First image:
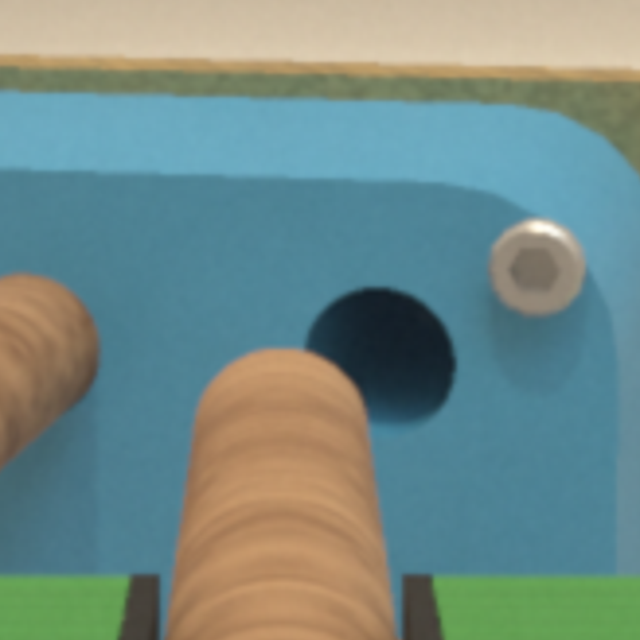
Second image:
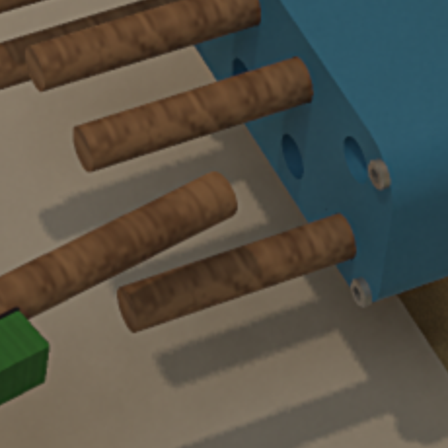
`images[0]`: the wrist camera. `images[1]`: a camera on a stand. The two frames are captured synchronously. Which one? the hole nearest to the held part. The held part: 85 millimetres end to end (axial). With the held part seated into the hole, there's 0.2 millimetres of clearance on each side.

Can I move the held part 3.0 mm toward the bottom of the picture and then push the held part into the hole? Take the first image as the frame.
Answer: No. Tilt the held part's rear end 12° left and 4° toward the bottom of the picture, pivoting on its tip. Then make that move, and slide it straight in.
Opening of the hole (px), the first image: x=379, y=362
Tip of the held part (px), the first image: x=280, y=433
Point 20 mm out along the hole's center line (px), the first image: x=322, y=434
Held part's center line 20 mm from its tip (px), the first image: x=280, y=504
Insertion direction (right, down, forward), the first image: [0.21, -0.21, 0.96]
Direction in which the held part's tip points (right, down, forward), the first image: [0.00, -0.15, 0.99]
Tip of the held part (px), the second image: x=221, y=194
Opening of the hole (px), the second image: x=355, y=159
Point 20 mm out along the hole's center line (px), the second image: x=270, y=187
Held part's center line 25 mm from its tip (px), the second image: x=125, y=242
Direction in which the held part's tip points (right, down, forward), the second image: [0.78, -0.35, 0.52]
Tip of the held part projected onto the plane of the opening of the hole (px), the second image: x=356, y=149
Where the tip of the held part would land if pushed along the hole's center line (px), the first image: x=376, y=319
